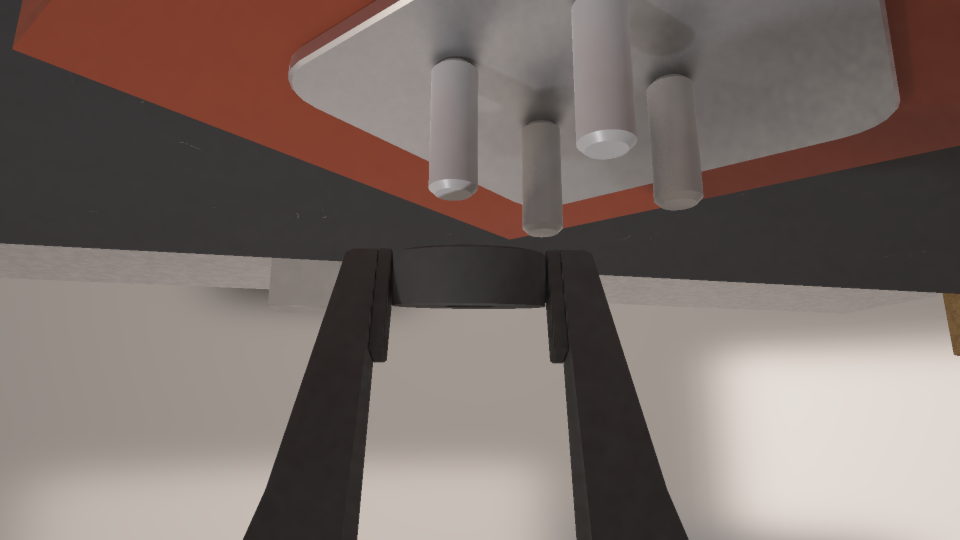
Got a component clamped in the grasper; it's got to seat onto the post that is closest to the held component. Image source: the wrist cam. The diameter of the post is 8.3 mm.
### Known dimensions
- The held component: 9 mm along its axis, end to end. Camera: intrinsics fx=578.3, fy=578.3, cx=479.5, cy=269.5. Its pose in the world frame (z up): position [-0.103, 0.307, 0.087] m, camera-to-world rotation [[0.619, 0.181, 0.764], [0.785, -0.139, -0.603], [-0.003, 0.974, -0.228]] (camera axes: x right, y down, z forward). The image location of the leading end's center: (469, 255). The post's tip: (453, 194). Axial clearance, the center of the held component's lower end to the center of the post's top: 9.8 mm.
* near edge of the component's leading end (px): (470, 244)
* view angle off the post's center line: 69°
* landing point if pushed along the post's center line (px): (469, 200)
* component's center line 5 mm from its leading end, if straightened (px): (469, 284)
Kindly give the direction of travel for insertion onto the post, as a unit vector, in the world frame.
[0.00, 0.00, -1.00]
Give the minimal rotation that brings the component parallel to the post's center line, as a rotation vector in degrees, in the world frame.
[-5, -6, 0]
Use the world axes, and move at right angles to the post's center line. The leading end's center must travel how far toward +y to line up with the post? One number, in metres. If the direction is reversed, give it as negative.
-0.0004
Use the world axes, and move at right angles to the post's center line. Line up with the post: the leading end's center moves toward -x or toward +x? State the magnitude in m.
-x, 0.0040 m
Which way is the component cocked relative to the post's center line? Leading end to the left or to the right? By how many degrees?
0°
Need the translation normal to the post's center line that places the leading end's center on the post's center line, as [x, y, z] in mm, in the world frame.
[-4.0, -0.4, 0.0]
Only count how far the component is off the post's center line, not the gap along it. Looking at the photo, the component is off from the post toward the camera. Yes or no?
No
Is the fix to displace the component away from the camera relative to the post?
No
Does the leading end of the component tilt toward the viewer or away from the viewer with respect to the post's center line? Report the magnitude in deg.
toward, 8°
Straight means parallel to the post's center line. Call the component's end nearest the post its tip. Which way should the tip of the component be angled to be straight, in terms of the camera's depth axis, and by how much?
Away from the camera, 8°
